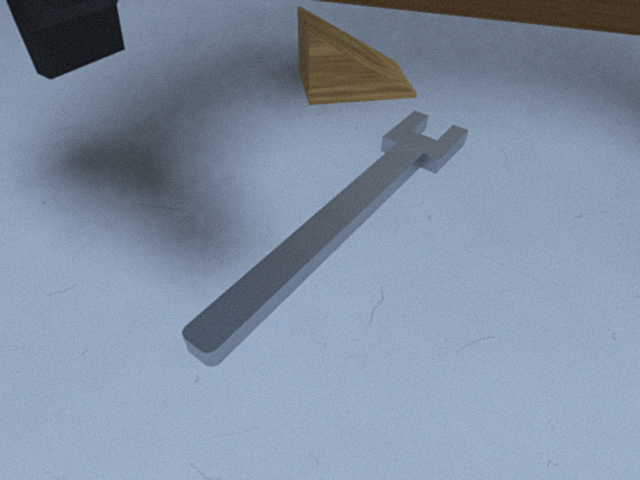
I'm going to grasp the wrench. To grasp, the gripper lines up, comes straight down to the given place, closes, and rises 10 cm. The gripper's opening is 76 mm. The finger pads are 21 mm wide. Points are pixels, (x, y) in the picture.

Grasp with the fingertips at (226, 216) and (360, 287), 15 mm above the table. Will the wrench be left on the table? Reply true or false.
true
